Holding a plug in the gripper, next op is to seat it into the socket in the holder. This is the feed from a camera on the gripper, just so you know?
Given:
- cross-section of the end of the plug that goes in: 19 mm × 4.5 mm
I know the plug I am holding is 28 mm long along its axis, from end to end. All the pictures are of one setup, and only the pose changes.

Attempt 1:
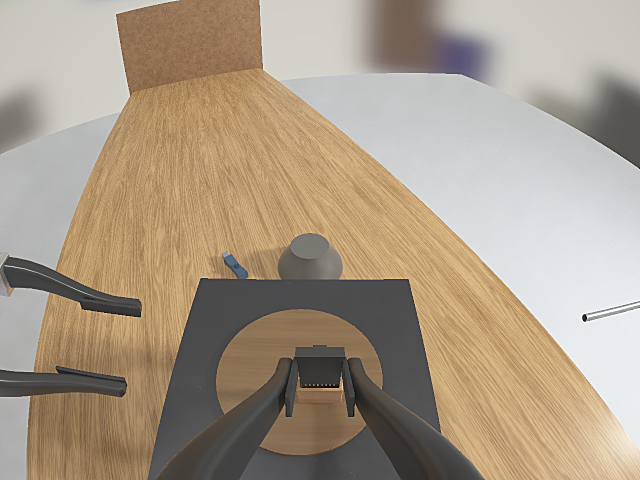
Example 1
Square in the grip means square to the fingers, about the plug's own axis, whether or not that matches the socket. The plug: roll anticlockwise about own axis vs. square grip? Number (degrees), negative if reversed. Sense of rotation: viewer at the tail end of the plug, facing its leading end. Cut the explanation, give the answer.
0

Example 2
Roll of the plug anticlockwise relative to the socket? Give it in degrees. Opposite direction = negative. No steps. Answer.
0

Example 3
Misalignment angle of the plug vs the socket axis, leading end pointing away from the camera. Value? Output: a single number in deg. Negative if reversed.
0

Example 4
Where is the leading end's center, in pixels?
[319, 380]

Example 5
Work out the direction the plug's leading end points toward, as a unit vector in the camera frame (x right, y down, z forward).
[0.00, 0.76, 0.65]

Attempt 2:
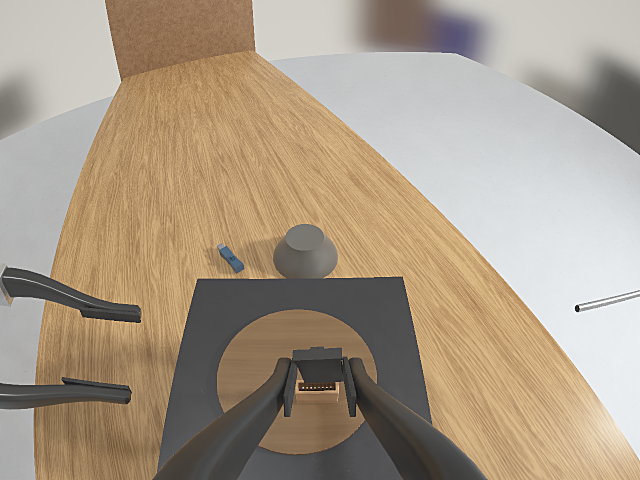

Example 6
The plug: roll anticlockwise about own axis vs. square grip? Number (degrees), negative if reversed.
0

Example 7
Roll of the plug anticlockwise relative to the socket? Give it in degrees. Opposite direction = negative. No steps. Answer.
-1

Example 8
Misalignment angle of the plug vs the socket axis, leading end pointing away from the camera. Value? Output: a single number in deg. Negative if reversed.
+1

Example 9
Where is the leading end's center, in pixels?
[324, 378]

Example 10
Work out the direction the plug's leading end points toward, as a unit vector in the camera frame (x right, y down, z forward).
[0.12, 0.71, 0.70]

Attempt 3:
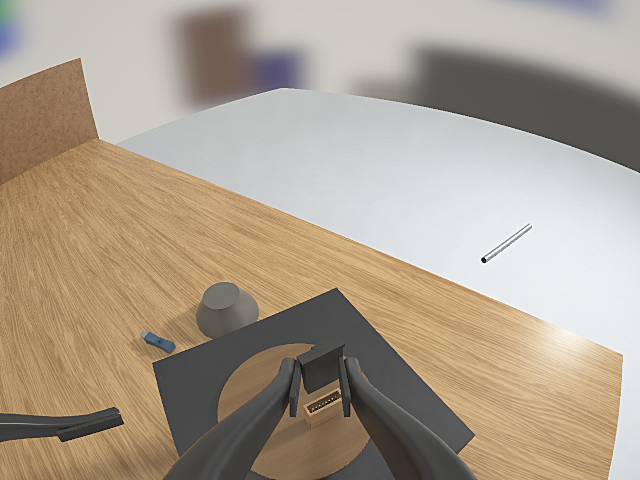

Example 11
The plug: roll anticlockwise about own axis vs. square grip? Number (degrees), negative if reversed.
+30

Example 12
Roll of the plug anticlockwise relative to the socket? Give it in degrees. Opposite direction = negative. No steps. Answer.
0

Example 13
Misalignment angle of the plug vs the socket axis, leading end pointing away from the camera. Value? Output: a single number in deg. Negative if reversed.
0

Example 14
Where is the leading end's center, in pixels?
[323, 382]

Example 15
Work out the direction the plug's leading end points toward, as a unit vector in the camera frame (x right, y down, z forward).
[0.04, 0.81, 0.59]

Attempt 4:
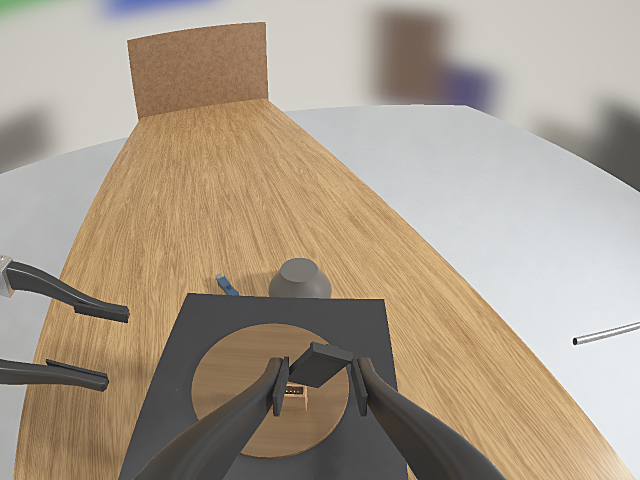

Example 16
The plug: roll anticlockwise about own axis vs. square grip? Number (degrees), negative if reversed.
+6

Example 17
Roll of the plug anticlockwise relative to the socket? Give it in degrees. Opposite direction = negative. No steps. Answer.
+7

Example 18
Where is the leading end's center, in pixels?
[300, 380]

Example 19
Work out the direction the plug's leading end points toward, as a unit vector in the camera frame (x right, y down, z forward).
[-0.53, 0.70, 0.47]

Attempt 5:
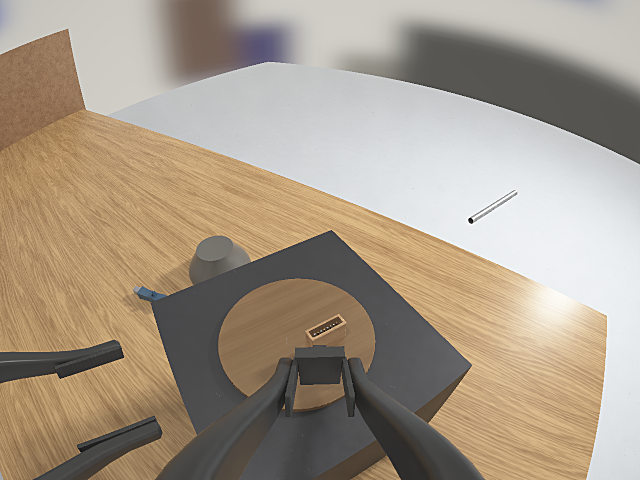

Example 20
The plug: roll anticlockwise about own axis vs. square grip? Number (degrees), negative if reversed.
+2

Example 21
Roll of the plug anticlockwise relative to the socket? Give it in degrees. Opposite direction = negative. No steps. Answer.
-30

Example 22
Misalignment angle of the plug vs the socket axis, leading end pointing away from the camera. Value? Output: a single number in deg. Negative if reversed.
0

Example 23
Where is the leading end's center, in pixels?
[320, 380]

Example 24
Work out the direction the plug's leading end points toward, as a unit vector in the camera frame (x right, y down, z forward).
[0.00, 0.76, 0.64]

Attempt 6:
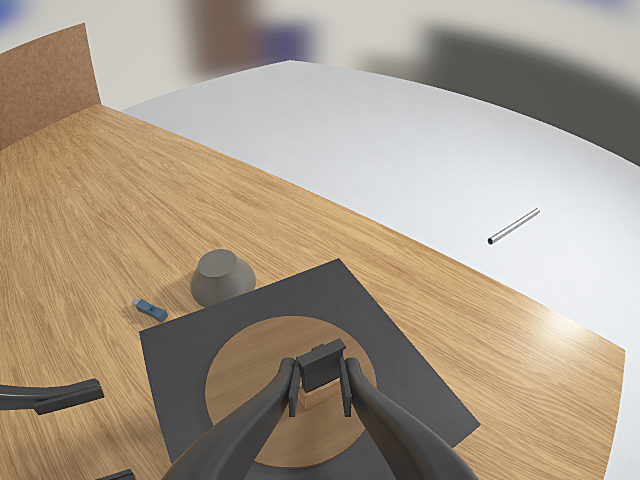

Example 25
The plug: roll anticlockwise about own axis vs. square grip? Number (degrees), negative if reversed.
+29

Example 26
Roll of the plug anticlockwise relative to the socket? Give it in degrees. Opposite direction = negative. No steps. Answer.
0

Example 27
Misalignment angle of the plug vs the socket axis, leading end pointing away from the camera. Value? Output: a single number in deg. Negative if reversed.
0

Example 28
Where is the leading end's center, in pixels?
[321, 380]

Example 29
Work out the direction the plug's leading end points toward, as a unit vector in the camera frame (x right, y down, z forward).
[0.00, 0.76, 0.64]
